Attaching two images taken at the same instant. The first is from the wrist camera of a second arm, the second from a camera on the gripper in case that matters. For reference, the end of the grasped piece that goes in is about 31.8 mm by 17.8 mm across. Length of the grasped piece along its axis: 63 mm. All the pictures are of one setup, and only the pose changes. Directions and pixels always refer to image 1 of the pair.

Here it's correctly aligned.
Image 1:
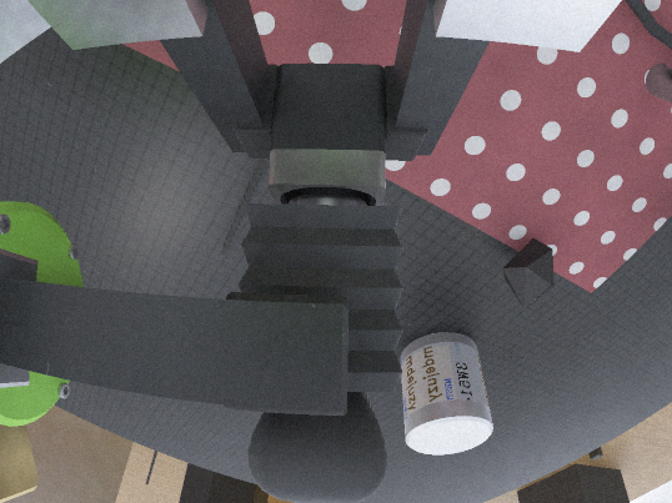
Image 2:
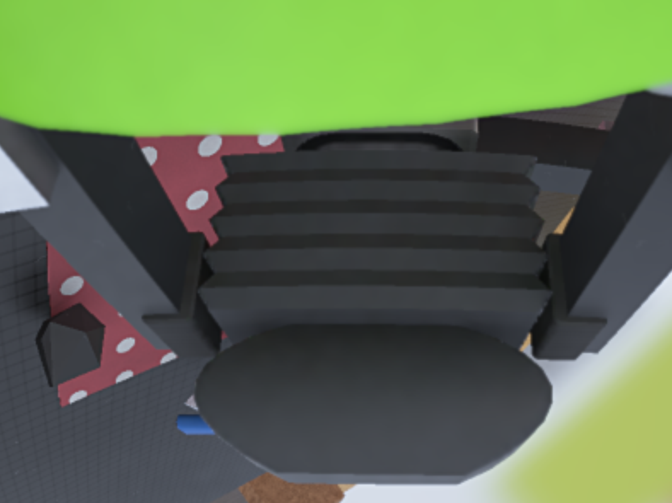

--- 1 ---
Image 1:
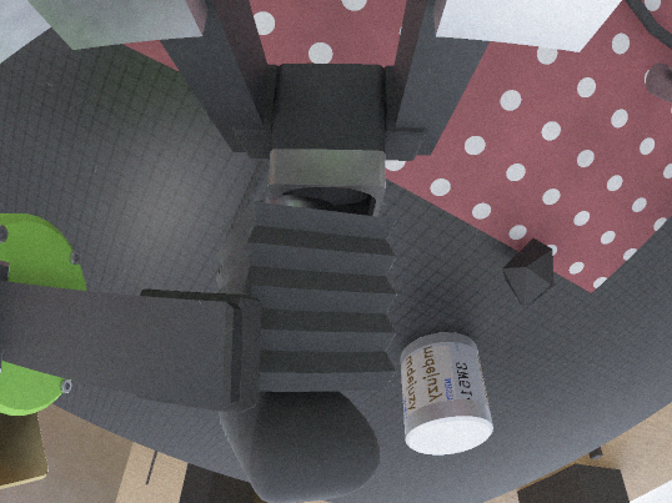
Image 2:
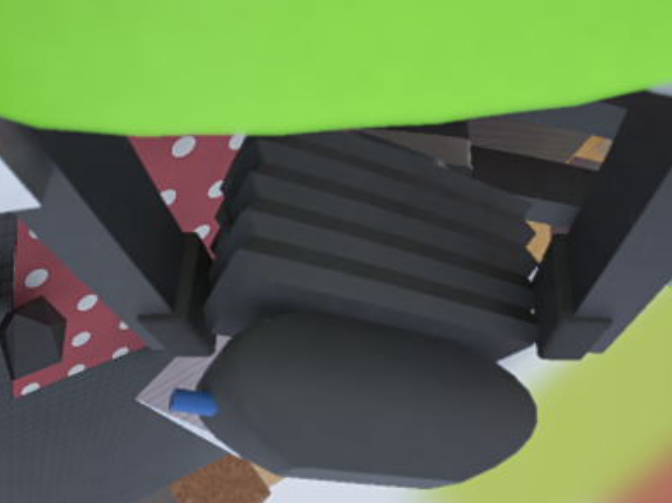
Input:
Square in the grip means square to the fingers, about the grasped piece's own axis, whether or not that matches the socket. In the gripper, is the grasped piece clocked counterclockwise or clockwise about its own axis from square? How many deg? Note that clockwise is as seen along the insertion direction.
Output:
clockwise, 29°

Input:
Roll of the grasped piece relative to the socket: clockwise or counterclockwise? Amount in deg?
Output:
clockwise, 22°

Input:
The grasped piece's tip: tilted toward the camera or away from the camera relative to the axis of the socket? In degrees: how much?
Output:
0°

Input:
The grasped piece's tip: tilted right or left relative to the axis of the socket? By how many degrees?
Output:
0°

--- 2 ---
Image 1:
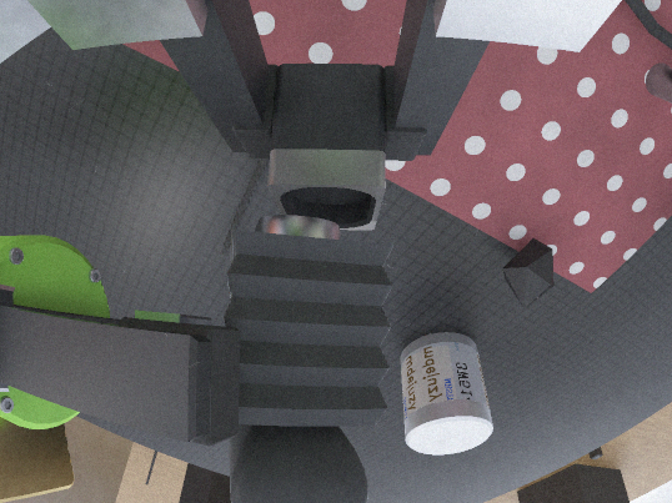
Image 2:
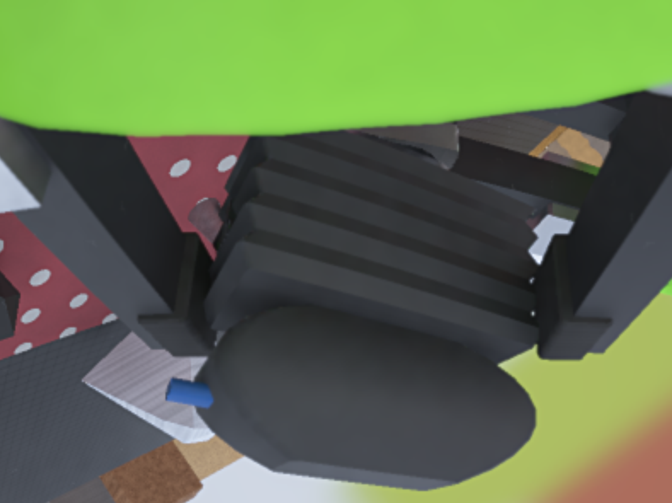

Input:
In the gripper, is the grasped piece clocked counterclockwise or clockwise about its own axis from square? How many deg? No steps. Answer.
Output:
clockwise, 29°

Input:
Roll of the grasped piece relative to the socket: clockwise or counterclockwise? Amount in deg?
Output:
clockwise, 15°

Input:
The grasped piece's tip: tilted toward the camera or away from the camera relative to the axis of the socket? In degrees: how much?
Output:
toward, 2°

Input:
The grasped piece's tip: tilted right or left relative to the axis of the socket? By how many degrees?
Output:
right, 1°
